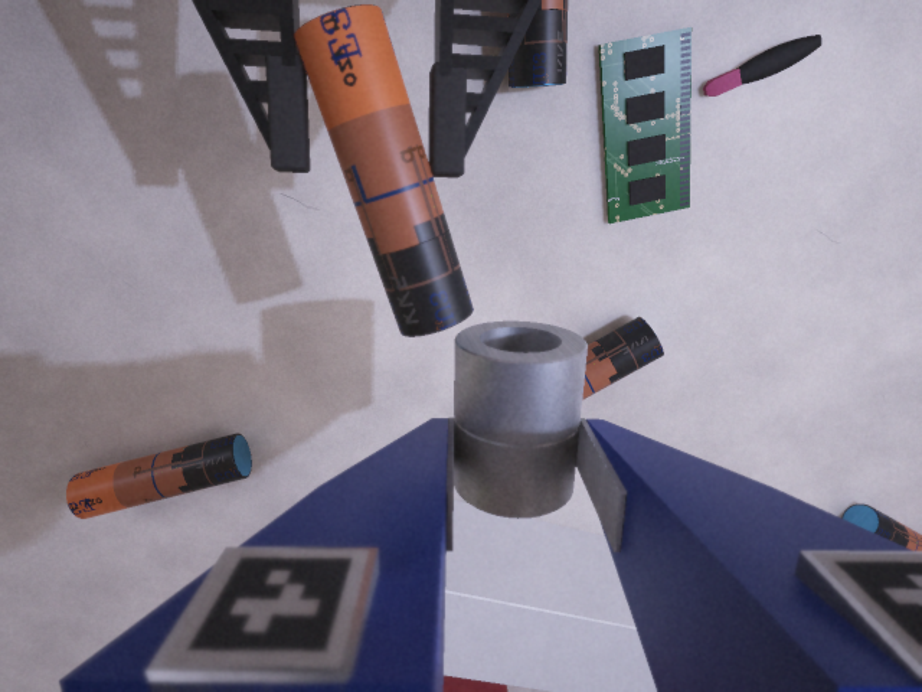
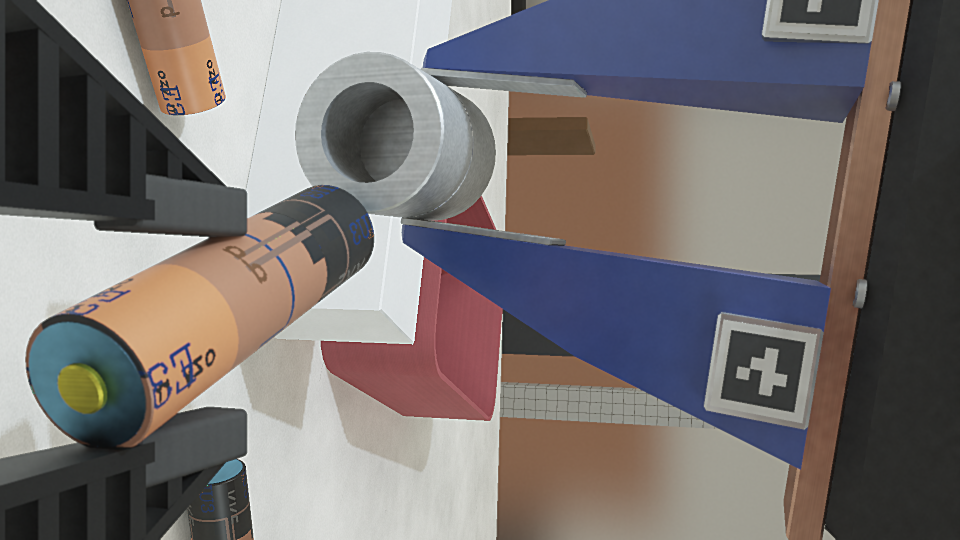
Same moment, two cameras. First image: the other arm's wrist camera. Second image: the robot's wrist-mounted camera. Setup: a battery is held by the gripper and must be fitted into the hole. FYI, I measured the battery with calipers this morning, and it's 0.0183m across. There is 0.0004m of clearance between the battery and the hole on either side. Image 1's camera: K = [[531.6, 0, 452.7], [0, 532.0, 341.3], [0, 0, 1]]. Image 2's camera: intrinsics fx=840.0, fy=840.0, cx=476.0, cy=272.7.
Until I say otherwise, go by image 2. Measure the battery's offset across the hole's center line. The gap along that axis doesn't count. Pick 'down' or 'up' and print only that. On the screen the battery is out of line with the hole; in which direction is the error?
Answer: down
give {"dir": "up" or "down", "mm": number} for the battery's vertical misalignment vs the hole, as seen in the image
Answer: {"dir": "down", "mm": 19.6}
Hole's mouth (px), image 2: (366, 132)
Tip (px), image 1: (437, 321)
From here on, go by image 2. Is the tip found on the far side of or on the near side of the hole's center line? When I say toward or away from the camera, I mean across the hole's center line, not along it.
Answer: Far side
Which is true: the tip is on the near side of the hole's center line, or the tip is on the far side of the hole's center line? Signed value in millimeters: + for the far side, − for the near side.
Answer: 2.3
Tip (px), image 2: (330, 231)
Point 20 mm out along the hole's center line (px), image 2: (318, 115)
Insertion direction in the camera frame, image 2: [0.28, -0.02, 0.96]
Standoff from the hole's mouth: 2.9 mm
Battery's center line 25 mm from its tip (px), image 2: (261, 275)
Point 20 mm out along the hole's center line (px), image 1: (525, 253)
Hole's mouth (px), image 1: (520, 339)
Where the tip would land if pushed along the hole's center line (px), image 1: (437, 333)
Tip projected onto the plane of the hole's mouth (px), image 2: (337, 231)
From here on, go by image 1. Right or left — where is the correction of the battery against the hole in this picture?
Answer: Right
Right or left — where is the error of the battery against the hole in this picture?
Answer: Left
